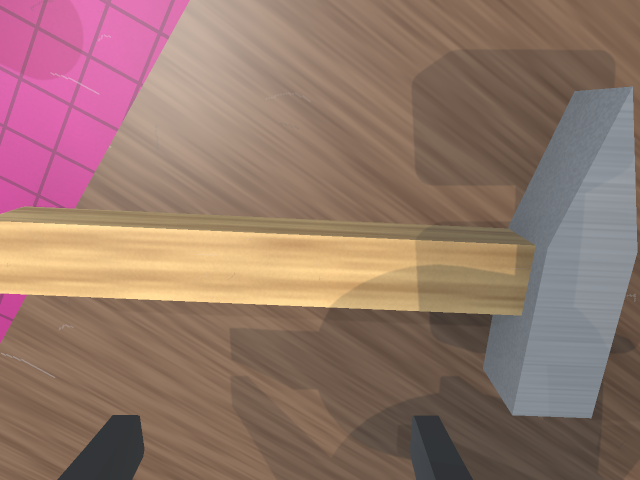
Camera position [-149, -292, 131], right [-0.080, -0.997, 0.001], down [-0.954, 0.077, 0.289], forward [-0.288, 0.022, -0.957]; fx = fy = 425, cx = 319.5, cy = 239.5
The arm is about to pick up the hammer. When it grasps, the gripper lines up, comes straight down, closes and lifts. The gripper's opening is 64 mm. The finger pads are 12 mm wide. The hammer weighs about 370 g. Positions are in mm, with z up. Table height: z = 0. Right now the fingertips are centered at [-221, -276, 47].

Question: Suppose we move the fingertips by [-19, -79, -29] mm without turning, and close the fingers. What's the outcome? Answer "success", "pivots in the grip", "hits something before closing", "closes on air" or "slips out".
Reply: success
